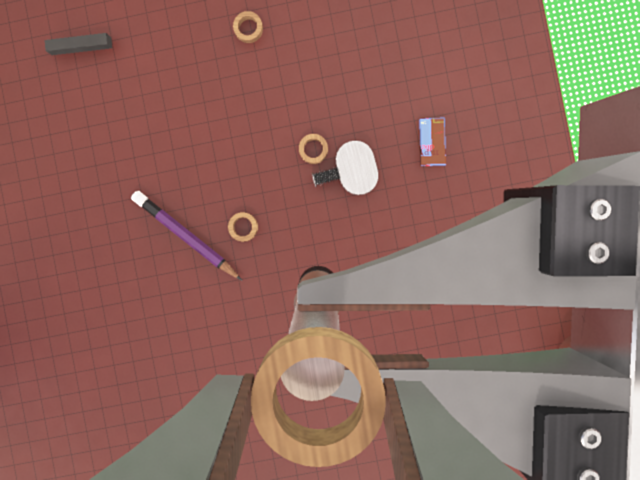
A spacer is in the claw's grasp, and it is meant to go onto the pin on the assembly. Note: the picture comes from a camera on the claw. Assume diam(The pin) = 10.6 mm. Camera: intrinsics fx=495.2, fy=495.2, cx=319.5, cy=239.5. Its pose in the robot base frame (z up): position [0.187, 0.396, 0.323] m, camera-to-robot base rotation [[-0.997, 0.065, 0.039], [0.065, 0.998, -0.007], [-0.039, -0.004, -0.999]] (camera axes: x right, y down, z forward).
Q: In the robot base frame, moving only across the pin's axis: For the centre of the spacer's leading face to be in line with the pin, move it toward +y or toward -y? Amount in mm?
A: -y, 0.6 mm
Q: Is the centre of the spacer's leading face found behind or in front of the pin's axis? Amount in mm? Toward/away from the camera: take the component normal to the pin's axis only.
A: Behind, 0.5 mm
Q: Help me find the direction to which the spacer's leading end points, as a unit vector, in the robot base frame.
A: [0.02, -0.08, -1.00]
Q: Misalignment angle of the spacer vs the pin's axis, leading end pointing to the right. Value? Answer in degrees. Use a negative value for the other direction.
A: 0.0
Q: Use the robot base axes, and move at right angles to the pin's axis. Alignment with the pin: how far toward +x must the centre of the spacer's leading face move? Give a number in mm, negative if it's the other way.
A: +1.1
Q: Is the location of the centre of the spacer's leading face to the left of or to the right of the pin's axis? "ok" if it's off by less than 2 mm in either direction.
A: ok
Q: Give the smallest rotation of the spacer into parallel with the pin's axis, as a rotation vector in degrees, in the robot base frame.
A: [0, 0, 0]
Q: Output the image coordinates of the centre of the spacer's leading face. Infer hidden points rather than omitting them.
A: [318, 388]
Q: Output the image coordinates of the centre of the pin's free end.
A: [312, 369]
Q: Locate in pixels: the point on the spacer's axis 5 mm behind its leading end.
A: [318, 401]
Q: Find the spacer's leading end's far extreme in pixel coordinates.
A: [315, 448]
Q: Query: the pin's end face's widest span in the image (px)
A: 65 px
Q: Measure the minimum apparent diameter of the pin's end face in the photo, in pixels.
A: 63 px
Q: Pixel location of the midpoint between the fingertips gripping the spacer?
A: [318, 391]
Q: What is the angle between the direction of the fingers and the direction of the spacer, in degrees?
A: 7.8°
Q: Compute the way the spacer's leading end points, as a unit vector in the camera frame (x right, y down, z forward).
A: [0.01, -0.08, 1.00]
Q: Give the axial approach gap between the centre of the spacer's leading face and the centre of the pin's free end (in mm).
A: 6.8 mm
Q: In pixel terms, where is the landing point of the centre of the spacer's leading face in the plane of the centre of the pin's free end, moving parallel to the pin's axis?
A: [319, 372]
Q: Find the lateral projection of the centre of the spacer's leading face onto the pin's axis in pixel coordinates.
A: [311, 384]
